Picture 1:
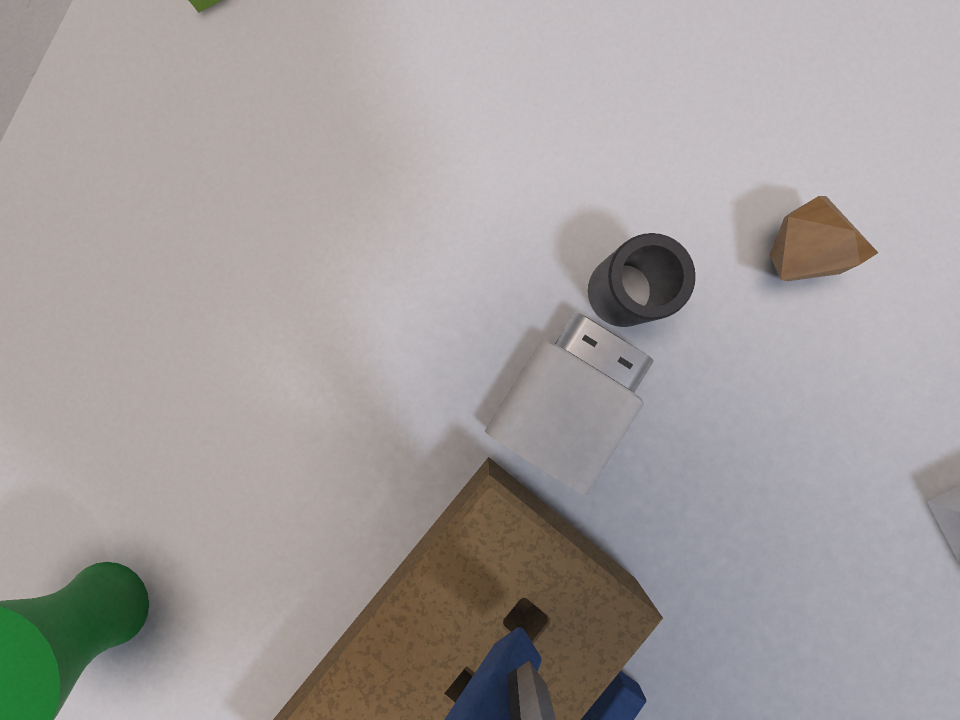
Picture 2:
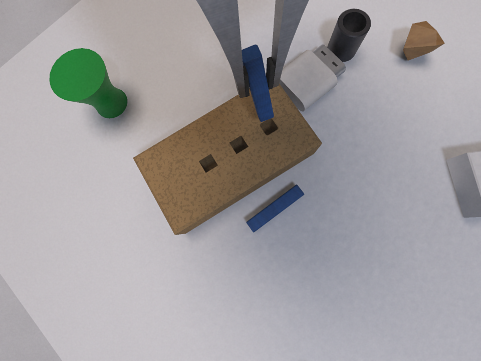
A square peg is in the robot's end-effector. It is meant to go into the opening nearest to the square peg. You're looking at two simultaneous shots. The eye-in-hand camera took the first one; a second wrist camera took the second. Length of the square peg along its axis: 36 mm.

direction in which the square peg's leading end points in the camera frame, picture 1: [0.26, 0.18, 0.95]
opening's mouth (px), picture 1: x=525, y=621
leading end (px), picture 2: x=265, y=114
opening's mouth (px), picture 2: x=268, y=126

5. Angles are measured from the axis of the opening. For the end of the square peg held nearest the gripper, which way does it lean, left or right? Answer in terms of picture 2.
left

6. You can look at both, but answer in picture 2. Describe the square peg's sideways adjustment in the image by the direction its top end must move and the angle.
Right, 12°
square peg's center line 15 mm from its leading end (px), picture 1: x=499, y=688

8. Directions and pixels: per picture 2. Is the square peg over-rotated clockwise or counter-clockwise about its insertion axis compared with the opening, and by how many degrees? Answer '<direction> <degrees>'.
clockwise 14

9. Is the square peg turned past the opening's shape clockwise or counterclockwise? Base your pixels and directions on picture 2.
clockwise
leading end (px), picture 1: x=517, y=653
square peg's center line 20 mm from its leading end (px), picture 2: x=257, y=84

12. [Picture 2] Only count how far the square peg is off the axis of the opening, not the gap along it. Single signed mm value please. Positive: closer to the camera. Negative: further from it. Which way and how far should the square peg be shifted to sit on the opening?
0.9

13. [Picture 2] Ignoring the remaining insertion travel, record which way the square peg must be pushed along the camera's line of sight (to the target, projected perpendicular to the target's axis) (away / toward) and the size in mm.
Toward, 0.9 mm
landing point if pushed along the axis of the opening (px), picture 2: x=264, y=124

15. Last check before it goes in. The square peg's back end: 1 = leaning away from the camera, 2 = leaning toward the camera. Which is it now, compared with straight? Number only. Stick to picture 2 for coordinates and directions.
1

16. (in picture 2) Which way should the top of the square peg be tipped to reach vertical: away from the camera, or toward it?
toward
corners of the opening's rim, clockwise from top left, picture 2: x=259, y=124, x=271, y=117, x=278, y=128, x=266, y=135
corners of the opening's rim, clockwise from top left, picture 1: x=523, y=596, x=551, y=619, x=528, y=647, x=500, y=624

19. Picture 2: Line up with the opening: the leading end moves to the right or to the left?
right
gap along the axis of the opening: 12.3 mm
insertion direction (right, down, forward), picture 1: [0.01, 0.01, 1.00]
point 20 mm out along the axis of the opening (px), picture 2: x=270, y=109
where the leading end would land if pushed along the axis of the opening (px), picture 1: x=513, y=620
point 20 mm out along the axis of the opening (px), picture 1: x=534, y=680

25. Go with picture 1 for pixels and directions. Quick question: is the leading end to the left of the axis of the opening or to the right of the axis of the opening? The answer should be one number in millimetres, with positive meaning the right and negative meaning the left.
-2.5
